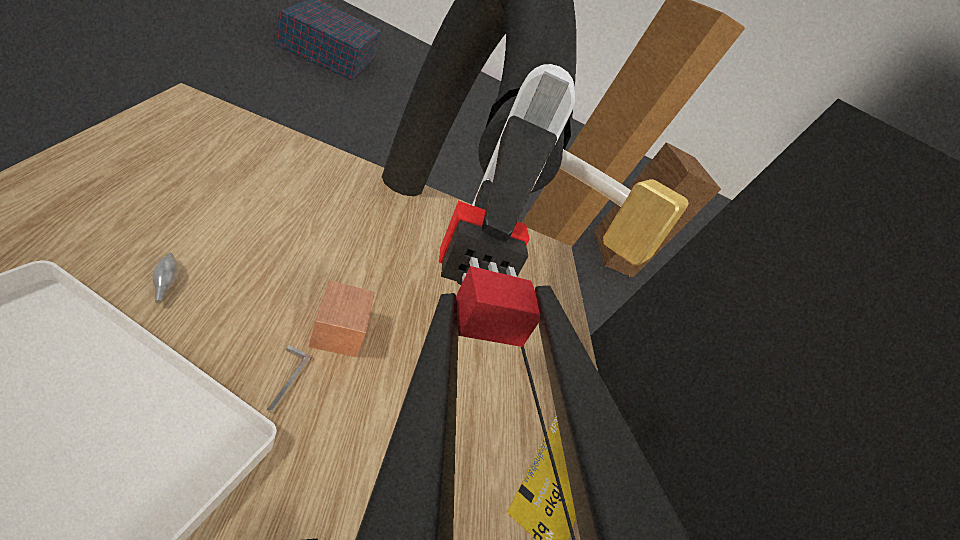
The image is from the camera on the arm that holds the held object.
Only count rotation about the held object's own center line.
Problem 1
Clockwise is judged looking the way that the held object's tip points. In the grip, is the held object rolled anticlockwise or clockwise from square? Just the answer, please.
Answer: clockwise
